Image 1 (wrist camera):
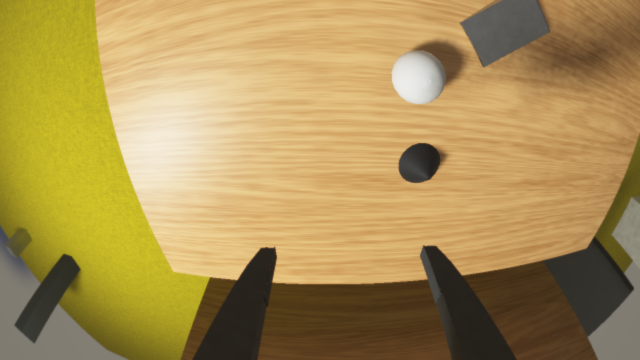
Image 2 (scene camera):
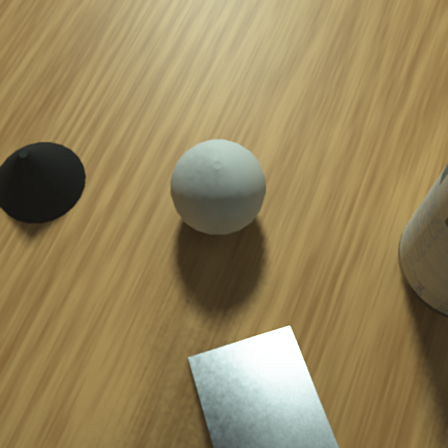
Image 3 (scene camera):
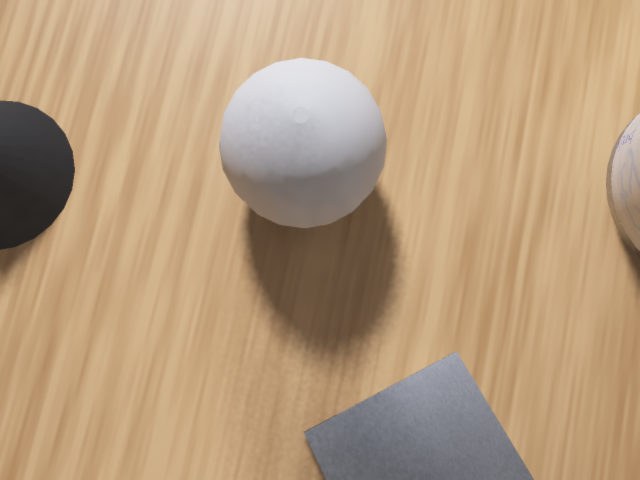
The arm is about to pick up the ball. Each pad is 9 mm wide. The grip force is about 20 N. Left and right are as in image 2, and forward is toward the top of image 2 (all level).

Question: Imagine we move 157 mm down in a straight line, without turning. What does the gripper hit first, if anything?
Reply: Nothing
